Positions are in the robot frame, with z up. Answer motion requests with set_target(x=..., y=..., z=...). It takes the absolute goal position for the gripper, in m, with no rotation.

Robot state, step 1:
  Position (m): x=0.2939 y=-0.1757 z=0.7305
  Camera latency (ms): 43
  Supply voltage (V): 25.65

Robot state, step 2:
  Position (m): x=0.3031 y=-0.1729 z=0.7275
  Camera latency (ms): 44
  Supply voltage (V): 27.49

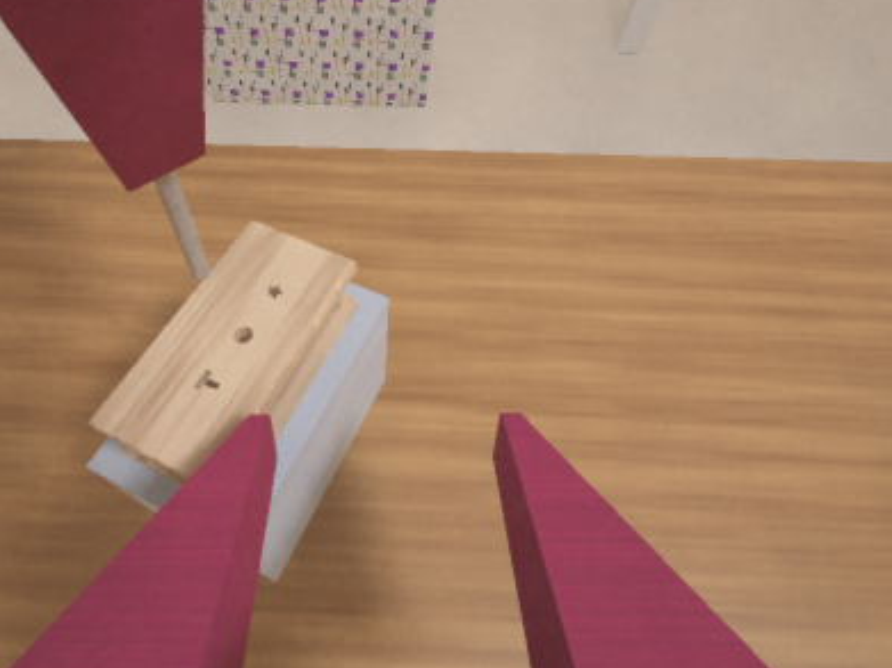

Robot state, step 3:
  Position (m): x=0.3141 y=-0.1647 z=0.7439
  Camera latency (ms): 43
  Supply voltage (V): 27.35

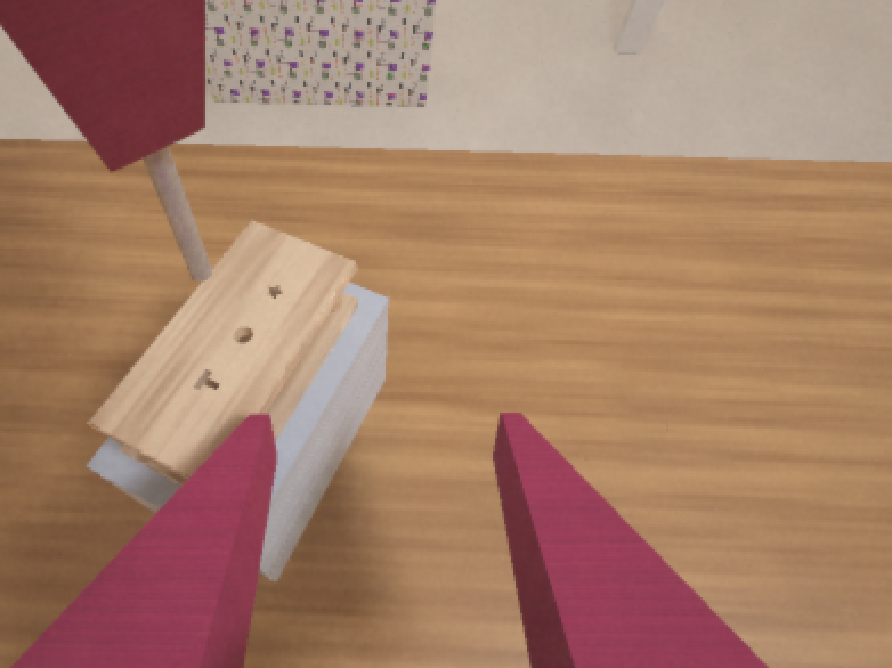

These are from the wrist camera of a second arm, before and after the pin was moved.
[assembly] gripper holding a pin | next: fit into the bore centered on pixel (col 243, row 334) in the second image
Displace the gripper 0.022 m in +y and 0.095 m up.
set_target(x=0.3141, y=-0.1427, z=0.8389)
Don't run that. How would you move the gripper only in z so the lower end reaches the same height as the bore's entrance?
set_target(x=0.3141, y=-0.1647, z=0.7169)
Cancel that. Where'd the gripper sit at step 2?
x=0.3031 y=-0.1729 z=0.7275
